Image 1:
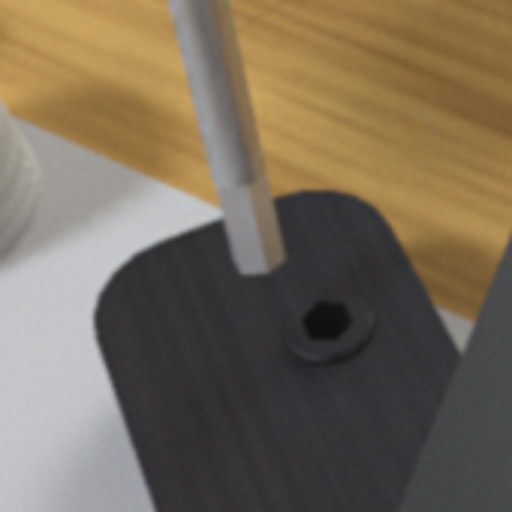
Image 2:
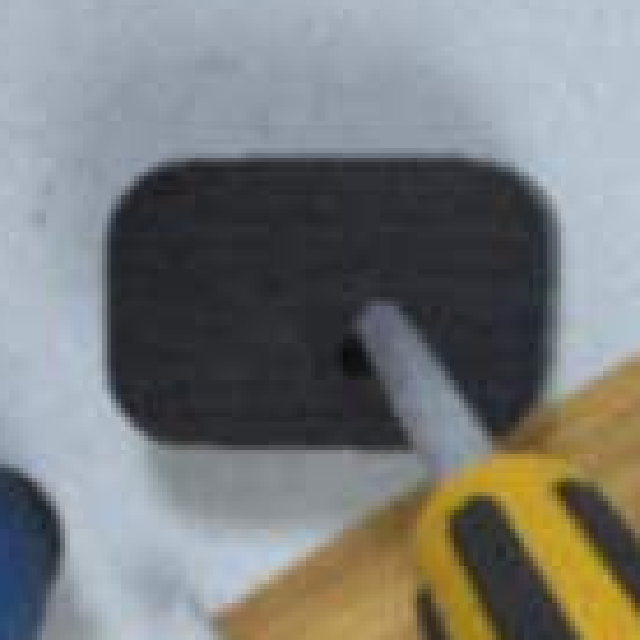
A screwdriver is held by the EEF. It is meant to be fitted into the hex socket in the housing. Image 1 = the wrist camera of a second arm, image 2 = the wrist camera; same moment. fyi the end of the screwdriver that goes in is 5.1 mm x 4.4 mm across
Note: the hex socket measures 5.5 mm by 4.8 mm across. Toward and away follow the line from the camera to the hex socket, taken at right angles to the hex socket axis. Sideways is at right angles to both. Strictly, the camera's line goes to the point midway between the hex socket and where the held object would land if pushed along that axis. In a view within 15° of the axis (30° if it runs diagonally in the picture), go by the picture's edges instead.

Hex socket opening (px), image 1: (327, 320)
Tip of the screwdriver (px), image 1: (260, 263)
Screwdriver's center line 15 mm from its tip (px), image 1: (228, 126)
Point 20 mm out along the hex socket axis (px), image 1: (287, 188)
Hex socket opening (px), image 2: (360, 356)
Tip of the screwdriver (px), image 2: (381, 324)
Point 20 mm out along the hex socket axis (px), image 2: (318, 375)
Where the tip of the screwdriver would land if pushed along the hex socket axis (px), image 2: (394, 319)
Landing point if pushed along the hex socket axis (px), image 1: (277, 310)

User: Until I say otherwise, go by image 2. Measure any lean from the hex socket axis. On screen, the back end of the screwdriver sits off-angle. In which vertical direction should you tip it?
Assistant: Up

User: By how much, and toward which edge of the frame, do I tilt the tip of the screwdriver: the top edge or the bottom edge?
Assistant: 7° toward the bottom edge

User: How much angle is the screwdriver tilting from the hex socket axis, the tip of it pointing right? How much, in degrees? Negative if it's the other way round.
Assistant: -16

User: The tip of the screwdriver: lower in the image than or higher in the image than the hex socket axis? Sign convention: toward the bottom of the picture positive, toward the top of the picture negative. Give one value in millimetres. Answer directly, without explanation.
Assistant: -3.9

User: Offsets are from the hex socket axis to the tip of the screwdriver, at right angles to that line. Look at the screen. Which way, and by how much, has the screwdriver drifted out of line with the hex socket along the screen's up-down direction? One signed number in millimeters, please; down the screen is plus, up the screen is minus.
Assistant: -3.9 mm

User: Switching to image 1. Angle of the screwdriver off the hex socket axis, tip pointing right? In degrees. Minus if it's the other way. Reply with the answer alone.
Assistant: -5

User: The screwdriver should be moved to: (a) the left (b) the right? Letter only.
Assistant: b

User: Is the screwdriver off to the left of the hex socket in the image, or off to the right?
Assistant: It's off to the left.
